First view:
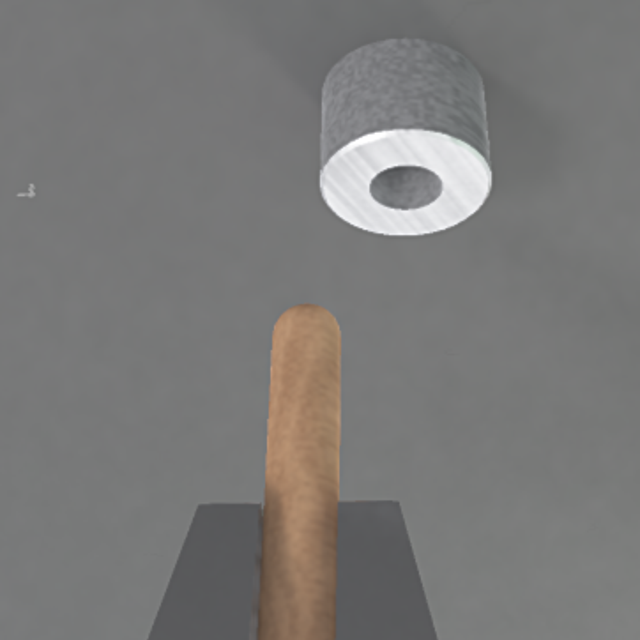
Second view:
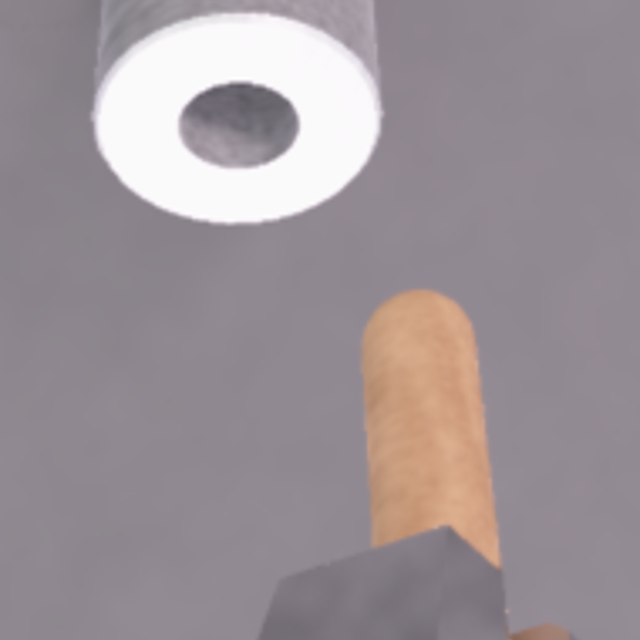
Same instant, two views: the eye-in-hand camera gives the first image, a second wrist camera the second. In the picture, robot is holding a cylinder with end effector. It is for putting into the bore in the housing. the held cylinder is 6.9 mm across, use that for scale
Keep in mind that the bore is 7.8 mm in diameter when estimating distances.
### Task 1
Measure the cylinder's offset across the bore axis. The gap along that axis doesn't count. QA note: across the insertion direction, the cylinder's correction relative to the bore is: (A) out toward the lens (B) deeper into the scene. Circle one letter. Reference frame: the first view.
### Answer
A

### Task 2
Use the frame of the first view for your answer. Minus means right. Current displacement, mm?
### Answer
10.3 mm
